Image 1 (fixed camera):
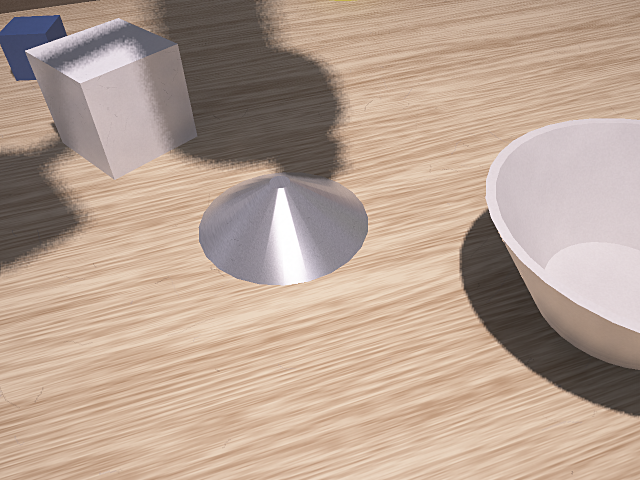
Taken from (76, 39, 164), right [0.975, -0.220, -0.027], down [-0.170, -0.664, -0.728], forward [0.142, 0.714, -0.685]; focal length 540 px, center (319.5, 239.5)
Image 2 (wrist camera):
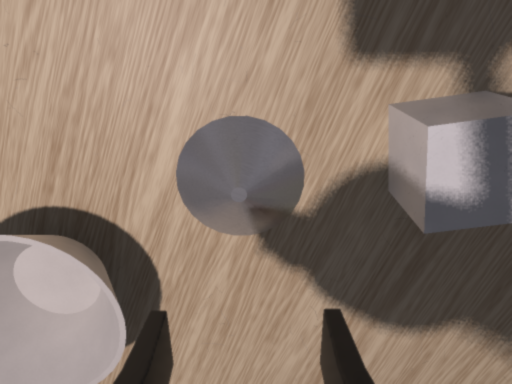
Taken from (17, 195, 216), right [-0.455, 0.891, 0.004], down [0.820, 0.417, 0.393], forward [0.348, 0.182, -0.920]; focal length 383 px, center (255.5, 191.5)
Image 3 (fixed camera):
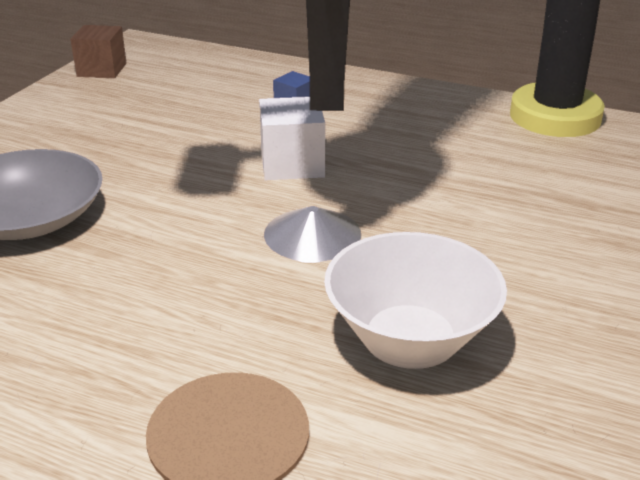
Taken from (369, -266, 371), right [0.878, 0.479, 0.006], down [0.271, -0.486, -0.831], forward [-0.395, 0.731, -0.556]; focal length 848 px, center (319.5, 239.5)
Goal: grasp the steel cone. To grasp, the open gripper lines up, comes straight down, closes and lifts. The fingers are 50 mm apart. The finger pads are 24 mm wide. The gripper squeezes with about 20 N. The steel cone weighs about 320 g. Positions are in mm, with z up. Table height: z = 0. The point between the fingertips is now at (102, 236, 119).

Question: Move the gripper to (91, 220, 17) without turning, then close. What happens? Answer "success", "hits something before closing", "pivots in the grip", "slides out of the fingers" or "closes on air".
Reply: slides out of the fingers

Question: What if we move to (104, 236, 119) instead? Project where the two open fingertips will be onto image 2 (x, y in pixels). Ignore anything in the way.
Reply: (168, 342) and (318, 340)

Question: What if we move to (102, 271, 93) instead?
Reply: (264, 323) and (386, 322)

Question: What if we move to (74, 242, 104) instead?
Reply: (227, 257) and (373, 256)
